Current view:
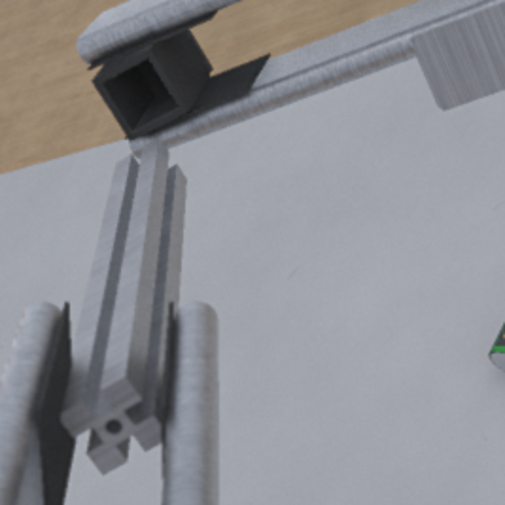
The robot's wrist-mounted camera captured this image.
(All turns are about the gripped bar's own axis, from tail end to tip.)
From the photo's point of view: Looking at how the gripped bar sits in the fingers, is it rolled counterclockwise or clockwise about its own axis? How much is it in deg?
counterclockwise, 32 deg
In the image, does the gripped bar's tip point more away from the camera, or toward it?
away
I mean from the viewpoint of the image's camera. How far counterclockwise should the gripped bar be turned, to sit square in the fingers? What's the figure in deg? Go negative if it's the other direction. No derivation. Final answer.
-32
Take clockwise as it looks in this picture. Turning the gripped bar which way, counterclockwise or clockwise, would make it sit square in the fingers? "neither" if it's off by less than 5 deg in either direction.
clockwise
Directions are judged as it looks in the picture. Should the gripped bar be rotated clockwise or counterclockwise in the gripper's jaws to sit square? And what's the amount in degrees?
clockwise, 32 deg
